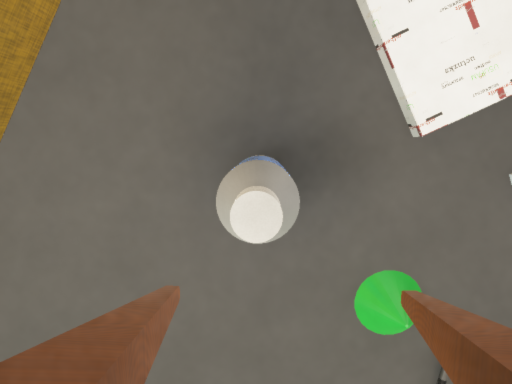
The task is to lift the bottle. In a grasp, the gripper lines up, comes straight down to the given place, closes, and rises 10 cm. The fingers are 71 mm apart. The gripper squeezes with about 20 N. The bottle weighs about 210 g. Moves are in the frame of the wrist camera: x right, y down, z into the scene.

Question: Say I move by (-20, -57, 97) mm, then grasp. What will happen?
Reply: The fingers miss it, and close on air.

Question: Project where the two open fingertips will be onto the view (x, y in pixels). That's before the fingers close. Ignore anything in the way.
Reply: (181, 150) and (301, 152)
